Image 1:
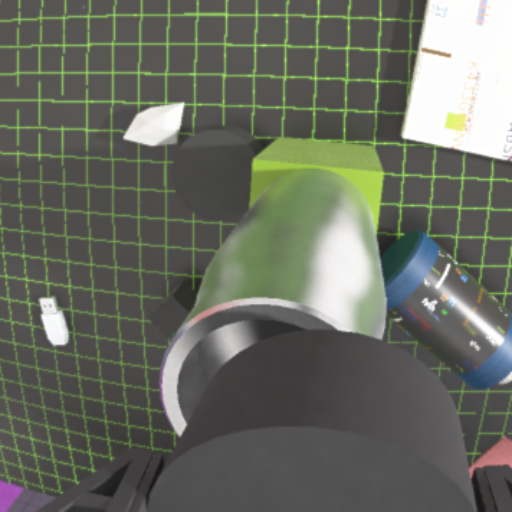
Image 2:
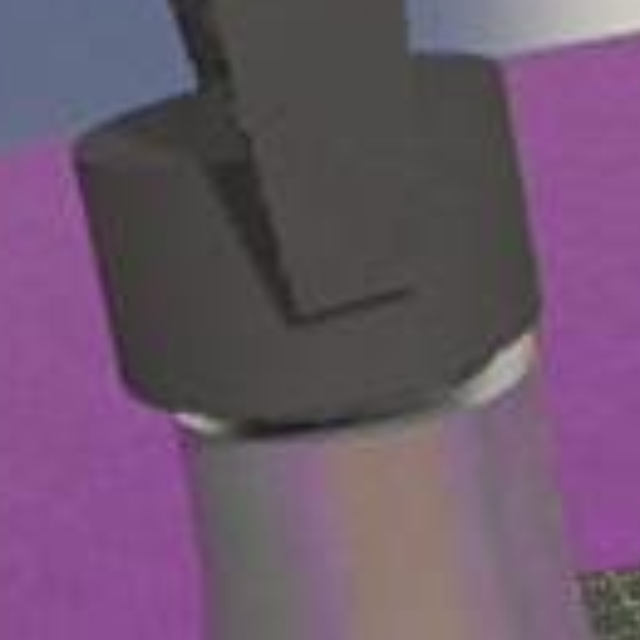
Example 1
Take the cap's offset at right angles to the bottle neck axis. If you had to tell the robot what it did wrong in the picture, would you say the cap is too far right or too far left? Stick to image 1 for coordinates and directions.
I'd say it's too far right.

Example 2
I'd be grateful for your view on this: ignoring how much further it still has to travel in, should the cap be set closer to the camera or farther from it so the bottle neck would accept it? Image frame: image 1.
closer

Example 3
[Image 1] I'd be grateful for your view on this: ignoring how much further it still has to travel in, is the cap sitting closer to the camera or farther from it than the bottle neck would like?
farther

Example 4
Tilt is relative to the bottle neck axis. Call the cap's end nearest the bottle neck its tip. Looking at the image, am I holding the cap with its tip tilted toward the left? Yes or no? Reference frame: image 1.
No

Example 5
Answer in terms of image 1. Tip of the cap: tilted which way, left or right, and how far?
2° to the right

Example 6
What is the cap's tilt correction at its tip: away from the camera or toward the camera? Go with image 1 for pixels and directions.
The tip needs 2° away from the camera.
